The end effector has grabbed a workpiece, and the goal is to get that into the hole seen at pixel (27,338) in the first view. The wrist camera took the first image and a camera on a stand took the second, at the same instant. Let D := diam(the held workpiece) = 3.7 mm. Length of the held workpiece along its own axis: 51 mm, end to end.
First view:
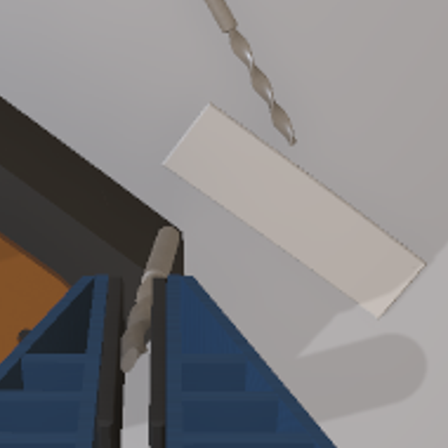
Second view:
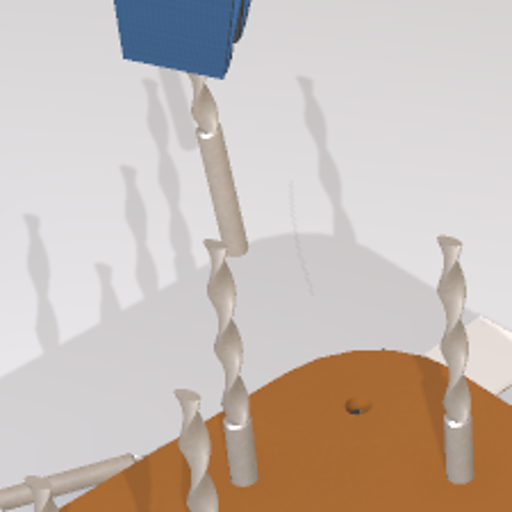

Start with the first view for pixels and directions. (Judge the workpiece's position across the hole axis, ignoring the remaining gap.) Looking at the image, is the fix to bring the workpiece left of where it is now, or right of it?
The fix is to bring it left.
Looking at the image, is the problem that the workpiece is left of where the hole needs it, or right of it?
It's right of it.
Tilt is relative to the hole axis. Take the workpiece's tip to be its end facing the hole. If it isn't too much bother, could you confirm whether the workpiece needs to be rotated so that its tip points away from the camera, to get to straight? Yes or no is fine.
No
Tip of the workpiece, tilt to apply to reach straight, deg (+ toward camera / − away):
2.5°
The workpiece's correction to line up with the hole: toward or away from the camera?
Away
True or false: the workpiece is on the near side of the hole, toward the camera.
True
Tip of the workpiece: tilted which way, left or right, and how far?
5.8° to the right
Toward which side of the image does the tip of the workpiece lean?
Right
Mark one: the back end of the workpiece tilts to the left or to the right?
left
